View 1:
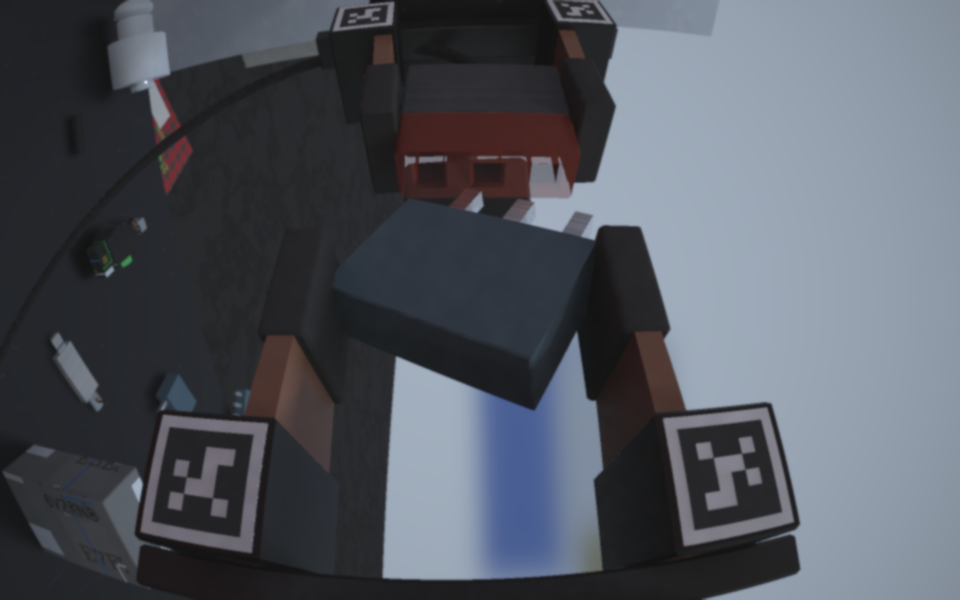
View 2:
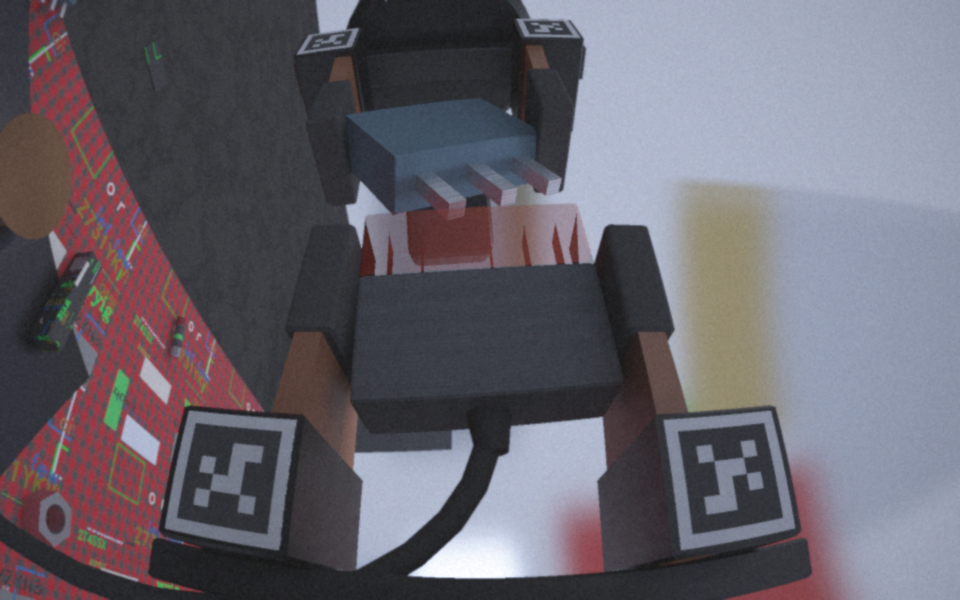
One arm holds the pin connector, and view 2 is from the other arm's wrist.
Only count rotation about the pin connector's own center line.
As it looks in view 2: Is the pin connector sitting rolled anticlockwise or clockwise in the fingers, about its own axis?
Clockwise

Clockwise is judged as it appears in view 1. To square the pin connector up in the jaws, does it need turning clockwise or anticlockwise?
Clockwise

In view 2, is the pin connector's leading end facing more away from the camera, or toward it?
Toward
